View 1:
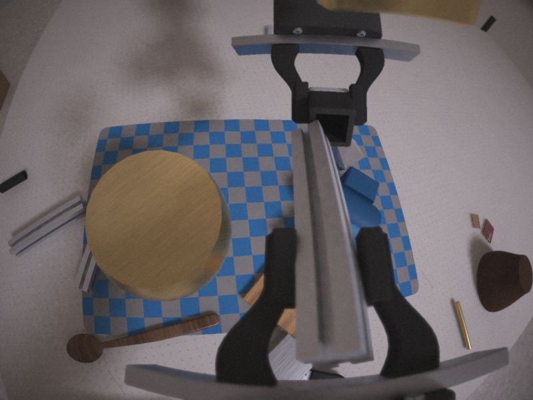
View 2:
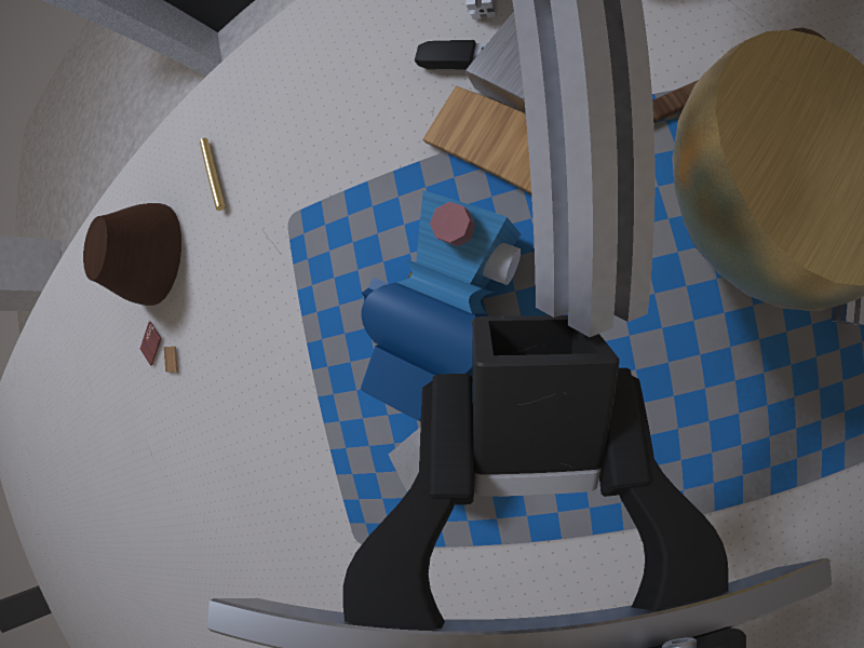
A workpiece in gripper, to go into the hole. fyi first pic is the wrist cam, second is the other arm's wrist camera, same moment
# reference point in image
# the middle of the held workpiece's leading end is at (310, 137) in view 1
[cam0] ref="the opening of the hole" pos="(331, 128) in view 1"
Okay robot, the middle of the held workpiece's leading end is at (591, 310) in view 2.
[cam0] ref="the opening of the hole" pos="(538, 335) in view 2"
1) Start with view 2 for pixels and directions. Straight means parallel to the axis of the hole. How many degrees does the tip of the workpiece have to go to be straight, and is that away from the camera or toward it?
7°, toward the camera
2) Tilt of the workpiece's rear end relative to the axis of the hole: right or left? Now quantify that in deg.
2° left
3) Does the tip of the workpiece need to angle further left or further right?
Further left
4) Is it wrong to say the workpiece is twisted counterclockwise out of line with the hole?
No
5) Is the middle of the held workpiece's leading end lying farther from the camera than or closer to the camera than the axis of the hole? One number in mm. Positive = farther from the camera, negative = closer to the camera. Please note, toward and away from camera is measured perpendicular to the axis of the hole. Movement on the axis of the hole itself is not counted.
6.3
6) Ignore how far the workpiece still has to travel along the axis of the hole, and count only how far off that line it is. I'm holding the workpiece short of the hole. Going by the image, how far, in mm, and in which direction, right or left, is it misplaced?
9.3 mm, right
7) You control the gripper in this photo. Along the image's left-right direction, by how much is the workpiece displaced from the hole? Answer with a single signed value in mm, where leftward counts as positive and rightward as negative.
-9.3 mm
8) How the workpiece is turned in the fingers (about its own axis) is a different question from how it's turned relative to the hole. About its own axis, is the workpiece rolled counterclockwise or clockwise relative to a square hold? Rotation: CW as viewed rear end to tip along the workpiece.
Counterclockwise
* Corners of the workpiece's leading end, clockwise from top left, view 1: (291, 132), (317, 119), (329, 143), (304, 154)
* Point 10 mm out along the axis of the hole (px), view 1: (333, 139)
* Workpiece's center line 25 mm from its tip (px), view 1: (315, 164)
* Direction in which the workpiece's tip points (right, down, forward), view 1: [0.06, -0.67, 0.74]
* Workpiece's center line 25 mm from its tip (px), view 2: (592, 173)
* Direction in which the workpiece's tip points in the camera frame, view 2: [0.11, 0.90, 0.42]
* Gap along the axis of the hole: 3.2 mm
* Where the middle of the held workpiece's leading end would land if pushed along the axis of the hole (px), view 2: (590, 327)
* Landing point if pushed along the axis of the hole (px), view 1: (310, 134)
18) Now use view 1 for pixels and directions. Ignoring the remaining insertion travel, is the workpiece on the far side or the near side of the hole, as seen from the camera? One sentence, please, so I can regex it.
It is on the far side.
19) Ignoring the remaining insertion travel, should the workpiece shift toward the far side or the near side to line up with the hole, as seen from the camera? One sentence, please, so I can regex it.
It should shift toward the near side.
